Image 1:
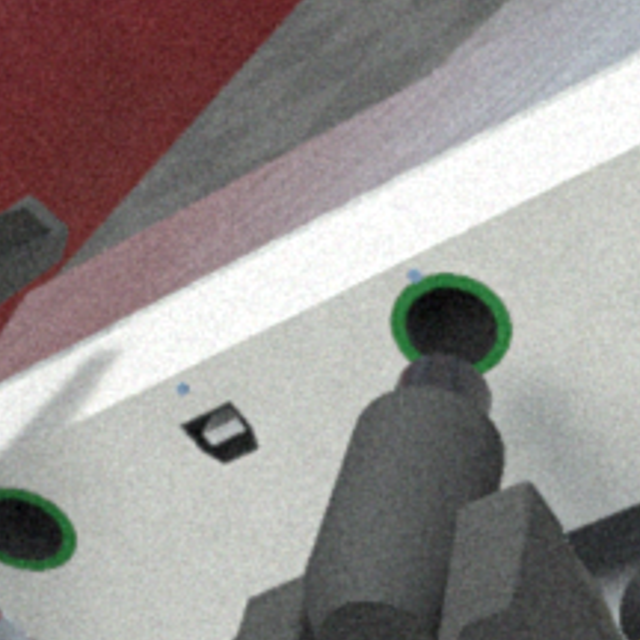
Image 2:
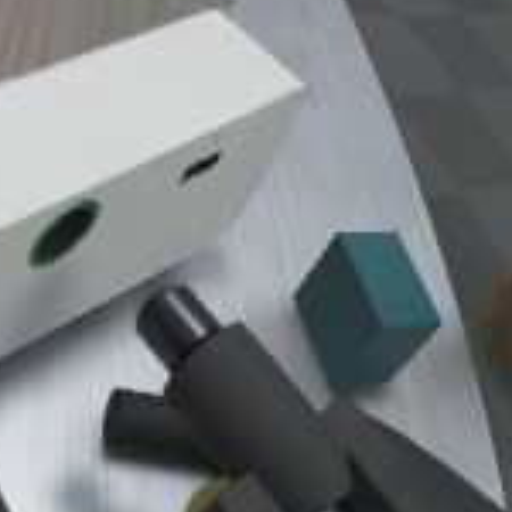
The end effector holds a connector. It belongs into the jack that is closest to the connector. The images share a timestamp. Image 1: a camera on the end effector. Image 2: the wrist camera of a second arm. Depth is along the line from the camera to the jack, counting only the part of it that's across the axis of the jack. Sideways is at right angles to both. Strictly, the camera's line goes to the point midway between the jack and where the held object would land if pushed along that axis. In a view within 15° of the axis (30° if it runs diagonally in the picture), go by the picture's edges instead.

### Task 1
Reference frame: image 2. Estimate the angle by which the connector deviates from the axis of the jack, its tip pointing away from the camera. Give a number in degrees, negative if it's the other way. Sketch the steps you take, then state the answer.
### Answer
If it were straight, the connector would be seen about 75° from end-on
It's seen about 73° from end-on
Its tail end leans 75 - 73 = 2° toward the camera, so its tip points away from the camera
=> 2

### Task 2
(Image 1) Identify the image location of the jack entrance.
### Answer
x=451, y=327

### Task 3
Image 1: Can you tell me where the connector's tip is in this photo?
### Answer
x=445, y=388

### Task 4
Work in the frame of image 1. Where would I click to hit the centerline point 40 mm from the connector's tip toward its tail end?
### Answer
x=391, y=589

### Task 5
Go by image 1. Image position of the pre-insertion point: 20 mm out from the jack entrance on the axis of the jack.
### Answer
x=435, y=405

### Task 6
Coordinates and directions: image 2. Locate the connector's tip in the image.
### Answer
x=155, y=302

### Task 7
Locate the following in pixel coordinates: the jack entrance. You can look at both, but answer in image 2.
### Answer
x=64, y=234

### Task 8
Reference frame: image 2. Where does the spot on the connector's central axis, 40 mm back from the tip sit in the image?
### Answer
x=294, y=472

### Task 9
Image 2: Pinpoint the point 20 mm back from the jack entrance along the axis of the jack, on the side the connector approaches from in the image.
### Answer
x=131, y=310

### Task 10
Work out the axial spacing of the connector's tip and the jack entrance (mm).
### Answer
22.0 mm

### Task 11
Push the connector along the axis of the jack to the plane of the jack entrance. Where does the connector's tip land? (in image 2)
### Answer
x=81, y=218

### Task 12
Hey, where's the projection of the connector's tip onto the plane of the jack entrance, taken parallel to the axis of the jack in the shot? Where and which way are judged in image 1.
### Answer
x=462, y=304

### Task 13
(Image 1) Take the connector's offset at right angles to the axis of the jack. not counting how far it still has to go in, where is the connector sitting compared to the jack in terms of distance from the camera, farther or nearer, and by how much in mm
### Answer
nearer, 4.2 mm

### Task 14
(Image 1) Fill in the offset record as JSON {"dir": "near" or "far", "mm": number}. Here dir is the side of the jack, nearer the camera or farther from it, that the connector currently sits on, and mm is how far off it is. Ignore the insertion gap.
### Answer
{"dir": "near", "mm": 4.2}

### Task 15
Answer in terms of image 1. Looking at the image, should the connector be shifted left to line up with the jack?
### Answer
Yes

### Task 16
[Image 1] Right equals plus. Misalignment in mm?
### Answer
0.9 mm
